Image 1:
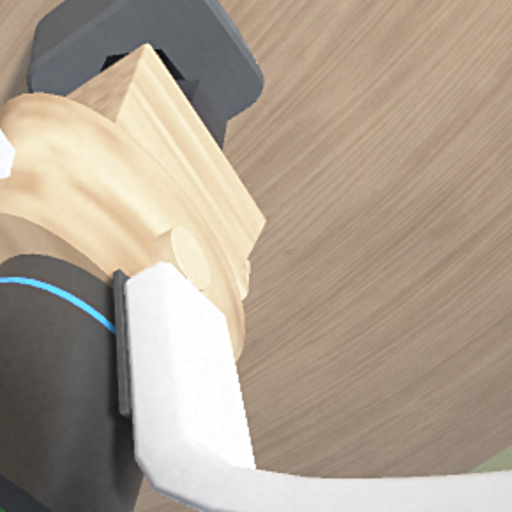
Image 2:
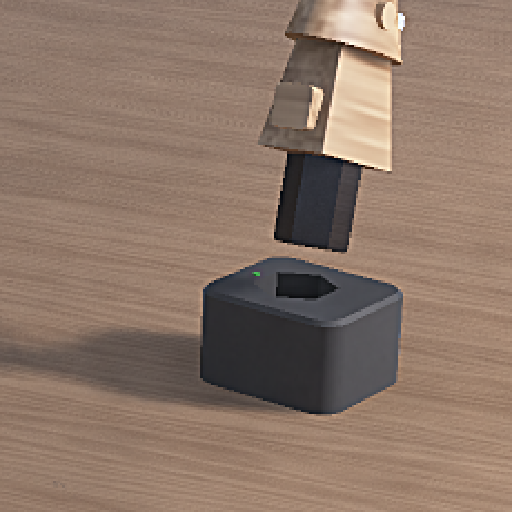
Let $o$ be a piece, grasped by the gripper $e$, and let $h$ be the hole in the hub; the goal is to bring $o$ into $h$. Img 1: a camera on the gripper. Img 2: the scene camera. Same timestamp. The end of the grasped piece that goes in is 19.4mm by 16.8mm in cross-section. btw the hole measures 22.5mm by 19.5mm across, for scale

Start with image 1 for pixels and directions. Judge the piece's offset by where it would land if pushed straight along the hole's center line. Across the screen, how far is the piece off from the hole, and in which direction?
6.8 mm to the right

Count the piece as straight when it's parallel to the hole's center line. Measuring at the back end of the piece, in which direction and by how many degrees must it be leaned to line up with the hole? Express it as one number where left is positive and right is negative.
-13°

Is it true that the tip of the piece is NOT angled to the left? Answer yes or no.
yes

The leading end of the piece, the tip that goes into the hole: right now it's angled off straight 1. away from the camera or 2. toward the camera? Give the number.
1

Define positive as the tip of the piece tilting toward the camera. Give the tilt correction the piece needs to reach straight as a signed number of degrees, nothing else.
17

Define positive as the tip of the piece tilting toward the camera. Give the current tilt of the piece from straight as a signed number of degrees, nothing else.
-17
